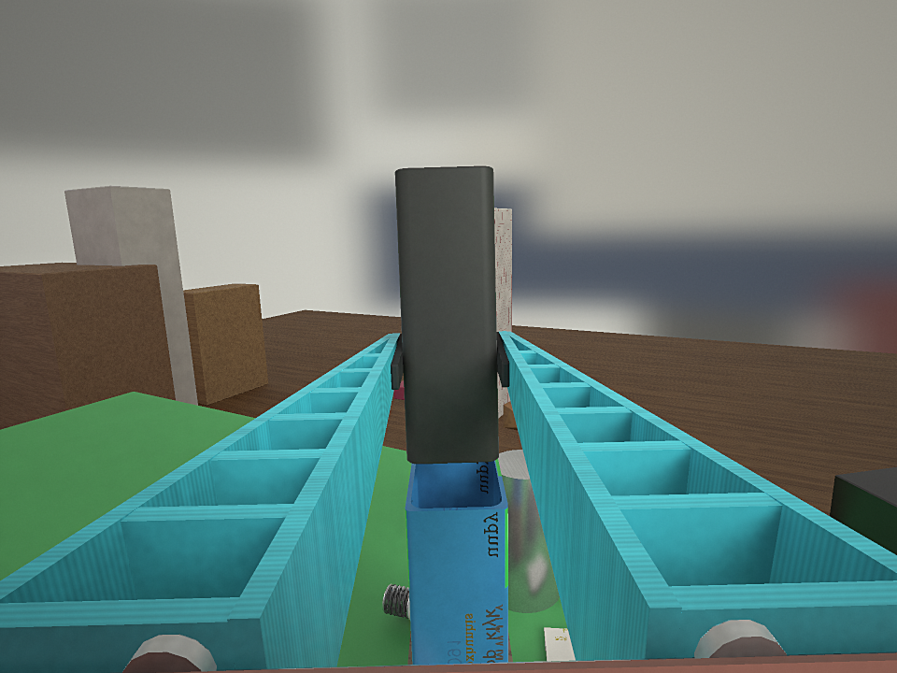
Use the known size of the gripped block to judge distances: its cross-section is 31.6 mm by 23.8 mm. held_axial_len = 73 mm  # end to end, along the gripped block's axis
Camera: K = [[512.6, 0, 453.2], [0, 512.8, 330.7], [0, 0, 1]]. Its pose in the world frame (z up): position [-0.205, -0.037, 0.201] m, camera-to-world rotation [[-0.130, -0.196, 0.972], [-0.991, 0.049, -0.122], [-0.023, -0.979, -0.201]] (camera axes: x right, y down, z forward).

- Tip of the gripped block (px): (452, 442)
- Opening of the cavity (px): (455, 477)
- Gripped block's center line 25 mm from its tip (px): (450, 355)
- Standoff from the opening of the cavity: 13 mm
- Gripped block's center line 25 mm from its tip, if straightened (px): (450, 356)
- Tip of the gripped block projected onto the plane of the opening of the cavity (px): (453, 483)

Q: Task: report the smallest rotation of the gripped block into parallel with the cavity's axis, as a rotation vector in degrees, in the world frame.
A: [0, -5, 0]

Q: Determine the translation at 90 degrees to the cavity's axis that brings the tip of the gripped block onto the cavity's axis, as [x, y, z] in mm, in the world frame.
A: [3.2, -1.0, 0.0]

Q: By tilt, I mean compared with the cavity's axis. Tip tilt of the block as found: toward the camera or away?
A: As found, the tip is tilted 5° toward the camera.

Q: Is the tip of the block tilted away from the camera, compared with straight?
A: No

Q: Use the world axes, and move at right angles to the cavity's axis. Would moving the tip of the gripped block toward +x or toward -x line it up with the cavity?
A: +x

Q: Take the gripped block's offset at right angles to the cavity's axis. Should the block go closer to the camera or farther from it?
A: Farther

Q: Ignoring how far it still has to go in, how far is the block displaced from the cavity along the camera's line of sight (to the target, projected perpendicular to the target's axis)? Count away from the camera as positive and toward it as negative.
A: -3 mm

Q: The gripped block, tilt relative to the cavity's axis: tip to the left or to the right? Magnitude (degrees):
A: 0 deg

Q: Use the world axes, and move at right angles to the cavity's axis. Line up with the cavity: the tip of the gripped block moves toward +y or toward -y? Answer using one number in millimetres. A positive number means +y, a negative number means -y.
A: -1
